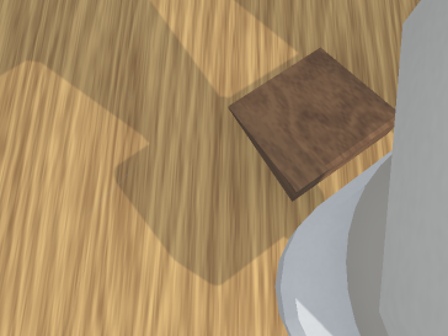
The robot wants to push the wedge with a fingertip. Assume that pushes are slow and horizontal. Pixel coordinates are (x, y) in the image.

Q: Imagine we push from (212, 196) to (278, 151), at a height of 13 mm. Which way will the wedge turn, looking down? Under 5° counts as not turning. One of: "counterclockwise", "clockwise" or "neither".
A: neither

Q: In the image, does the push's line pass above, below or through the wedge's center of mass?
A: Through it

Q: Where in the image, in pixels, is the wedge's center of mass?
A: (318, 127)

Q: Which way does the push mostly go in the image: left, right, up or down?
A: right
